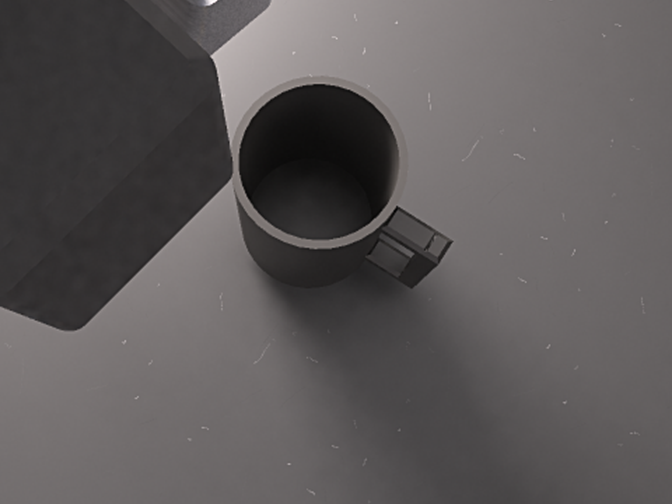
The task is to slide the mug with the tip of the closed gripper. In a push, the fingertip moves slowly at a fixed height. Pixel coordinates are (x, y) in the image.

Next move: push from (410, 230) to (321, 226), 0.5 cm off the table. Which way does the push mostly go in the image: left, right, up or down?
left

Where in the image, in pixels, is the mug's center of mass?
(324, 205)

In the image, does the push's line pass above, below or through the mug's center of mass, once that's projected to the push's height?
Through it

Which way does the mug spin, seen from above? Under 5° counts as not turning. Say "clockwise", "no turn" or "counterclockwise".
no turn
